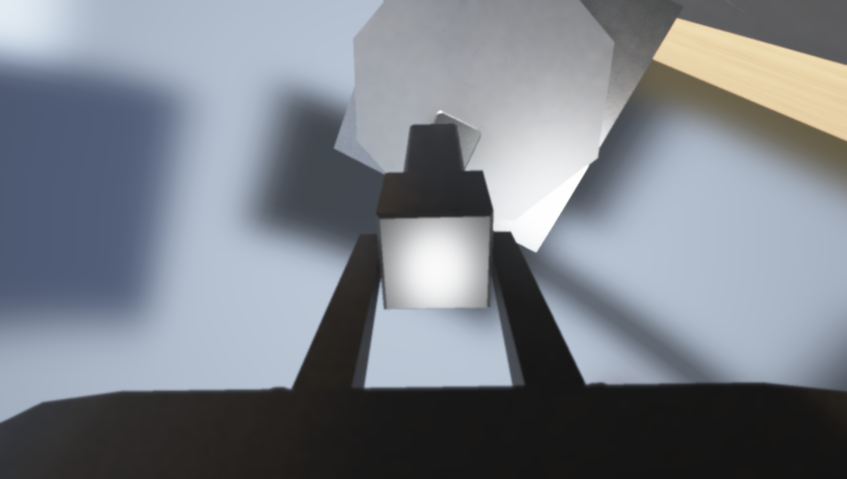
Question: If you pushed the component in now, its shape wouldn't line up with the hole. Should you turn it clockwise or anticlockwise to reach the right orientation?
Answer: Turn it clockwise.

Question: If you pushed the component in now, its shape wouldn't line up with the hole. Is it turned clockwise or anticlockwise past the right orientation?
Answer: It's turned anticlockwise past it.

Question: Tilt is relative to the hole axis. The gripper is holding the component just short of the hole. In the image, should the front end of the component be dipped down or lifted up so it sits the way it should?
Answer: down

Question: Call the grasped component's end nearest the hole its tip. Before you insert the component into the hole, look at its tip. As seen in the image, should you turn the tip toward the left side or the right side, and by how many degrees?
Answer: The right side, 15 degrees

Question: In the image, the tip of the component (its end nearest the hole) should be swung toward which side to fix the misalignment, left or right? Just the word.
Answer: right

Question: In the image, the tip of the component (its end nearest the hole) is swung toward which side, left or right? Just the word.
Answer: left

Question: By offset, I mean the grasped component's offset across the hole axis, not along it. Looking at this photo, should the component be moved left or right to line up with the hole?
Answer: It should be moved right.
